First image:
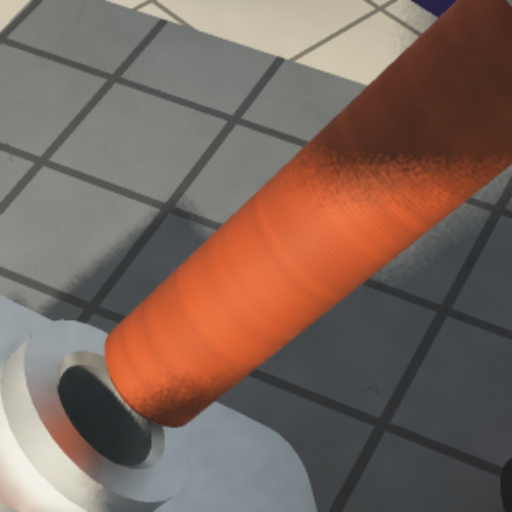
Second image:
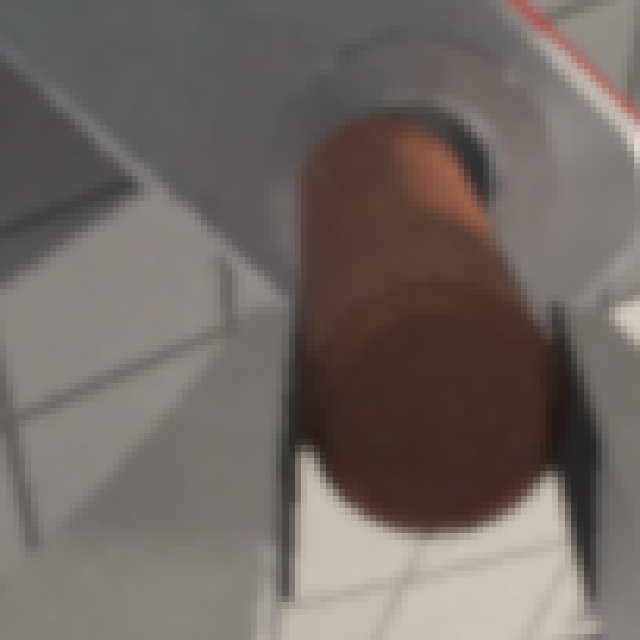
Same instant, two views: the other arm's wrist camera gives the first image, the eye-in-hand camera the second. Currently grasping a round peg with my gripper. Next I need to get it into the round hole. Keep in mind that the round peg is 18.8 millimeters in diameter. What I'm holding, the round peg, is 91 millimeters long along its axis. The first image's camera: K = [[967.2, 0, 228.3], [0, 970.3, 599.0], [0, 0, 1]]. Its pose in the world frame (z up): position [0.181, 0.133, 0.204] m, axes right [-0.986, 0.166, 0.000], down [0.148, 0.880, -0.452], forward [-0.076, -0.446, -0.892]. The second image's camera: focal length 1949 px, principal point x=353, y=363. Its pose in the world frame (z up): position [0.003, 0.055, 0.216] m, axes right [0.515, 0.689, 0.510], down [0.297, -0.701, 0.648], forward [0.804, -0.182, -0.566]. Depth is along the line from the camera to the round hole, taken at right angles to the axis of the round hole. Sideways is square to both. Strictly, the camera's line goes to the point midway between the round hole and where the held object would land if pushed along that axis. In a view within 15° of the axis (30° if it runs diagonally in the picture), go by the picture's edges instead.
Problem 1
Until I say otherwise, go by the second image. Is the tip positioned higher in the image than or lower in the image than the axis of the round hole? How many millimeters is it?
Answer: Lower, 0.3 mm
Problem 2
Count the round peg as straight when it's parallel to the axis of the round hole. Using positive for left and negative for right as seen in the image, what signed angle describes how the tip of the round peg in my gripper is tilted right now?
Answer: 2°
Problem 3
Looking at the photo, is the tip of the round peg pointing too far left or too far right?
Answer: It's pointing too far left.
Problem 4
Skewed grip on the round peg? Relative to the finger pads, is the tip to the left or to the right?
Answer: Left
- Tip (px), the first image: x=143, y=383
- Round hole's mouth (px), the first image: x=112, y=409
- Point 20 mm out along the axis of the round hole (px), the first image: x=195, y=337
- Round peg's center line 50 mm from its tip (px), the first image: x=383, y=174
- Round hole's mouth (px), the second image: x=413, y=186
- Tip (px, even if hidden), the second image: x=379, y=196
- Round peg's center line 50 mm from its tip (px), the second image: x=404, y=291
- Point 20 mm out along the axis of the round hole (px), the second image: x=419, y=217
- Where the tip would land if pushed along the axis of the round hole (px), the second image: x=378, y=188
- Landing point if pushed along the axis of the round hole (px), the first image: x=123, y=400
